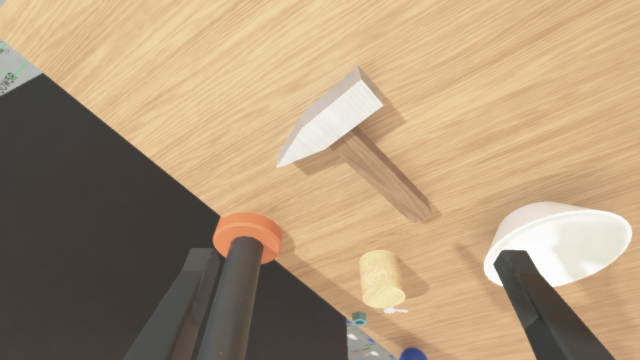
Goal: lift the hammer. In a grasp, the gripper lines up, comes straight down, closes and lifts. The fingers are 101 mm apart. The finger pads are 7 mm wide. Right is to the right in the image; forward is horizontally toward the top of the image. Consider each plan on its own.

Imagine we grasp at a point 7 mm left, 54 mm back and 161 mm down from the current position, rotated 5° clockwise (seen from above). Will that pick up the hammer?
No.

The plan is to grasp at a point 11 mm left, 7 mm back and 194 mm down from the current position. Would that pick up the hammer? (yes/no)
no

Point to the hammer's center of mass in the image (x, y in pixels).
(334, 123)
